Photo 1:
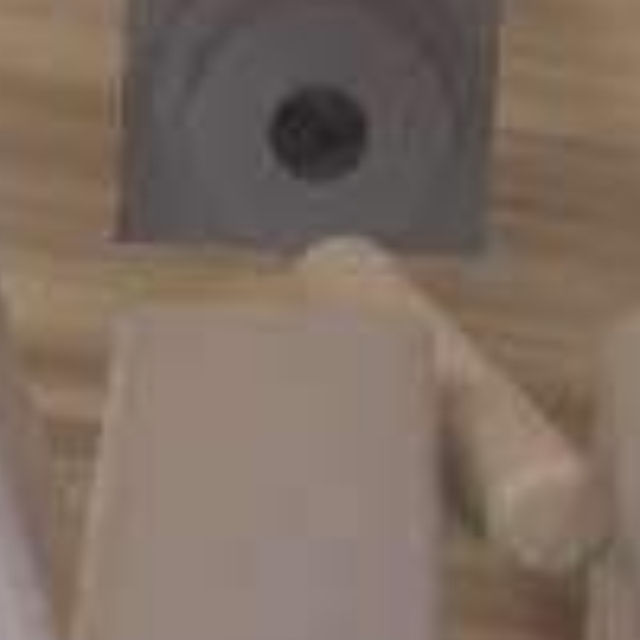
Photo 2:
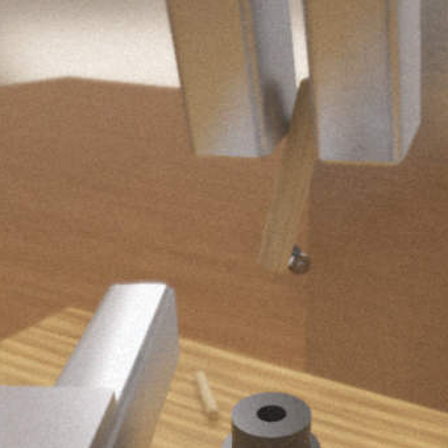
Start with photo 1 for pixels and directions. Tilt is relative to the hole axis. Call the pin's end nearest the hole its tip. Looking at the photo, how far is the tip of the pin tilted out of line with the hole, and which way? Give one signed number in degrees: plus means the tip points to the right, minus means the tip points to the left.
-13°

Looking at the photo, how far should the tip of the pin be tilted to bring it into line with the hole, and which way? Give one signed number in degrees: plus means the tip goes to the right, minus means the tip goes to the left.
13°
